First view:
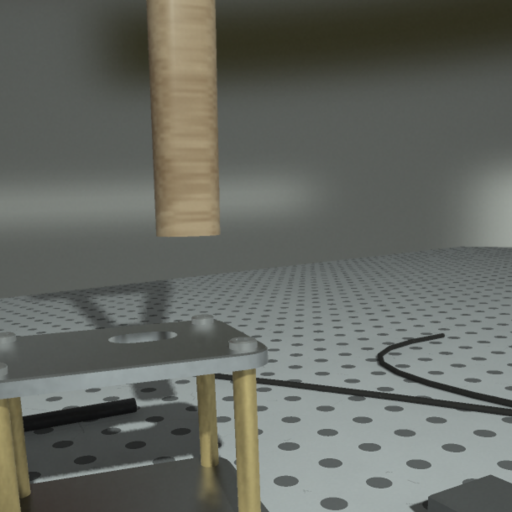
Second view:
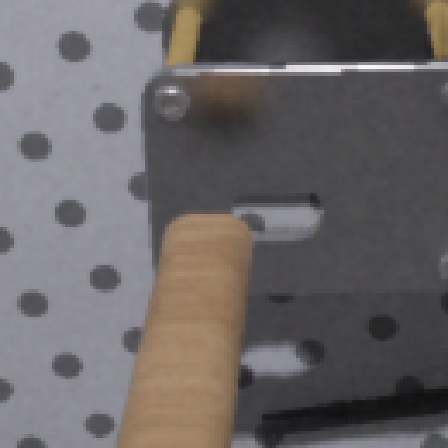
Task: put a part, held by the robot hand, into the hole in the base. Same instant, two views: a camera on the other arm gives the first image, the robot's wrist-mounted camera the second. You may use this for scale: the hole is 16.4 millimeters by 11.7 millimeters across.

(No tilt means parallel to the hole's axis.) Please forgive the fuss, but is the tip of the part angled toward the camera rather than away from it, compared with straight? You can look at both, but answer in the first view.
No

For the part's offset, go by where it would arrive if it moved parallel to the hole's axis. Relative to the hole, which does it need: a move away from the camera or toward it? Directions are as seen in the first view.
away

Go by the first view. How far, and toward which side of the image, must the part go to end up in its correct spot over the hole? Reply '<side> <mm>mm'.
left 11.8mm

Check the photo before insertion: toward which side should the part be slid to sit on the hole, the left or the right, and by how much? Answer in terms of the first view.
The left, 11.8 mm

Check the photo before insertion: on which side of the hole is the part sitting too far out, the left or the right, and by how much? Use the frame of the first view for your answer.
The right, 11.8 mm
